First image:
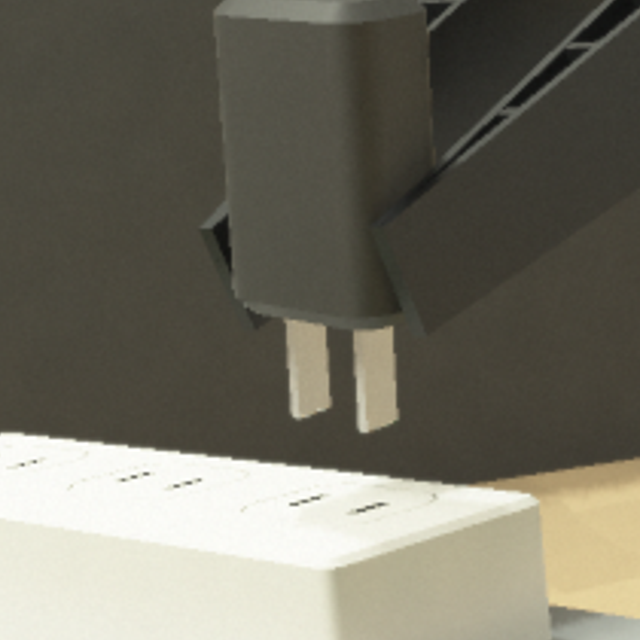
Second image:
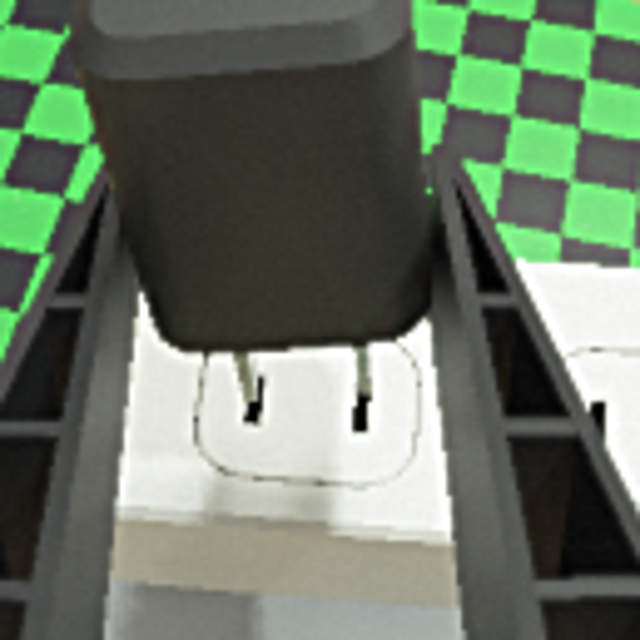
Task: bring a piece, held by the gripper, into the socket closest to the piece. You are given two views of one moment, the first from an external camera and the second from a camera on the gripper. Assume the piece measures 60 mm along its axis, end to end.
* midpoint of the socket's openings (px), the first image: [338, 504]
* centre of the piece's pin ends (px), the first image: [344, 420]
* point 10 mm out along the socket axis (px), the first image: [331, 433]
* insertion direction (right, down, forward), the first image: [0.09, 0.99, 0.13]
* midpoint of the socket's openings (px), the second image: [308, 404]
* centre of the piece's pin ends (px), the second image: [308, 375]
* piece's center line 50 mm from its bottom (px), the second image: [251, 56]
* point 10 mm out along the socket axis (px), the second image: [309, 360]
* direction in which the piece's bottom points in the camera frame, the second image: [0.11, 0.63, 0.77]
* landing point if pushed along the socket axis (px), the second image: [307, 424]
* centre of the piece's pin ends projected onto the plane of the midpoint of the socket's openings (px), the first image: [352, 499]
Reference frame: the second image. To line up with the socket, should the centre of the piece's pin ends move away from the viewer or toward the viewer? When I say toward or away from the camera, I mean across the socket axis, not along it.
away
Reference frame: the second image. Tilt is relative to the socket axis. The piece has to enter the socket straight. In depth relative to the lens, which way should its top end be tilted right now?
Toward the lens
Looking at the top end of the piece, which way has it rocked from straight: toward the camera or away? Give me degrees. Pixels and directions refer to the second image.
Away from the camera, 3°
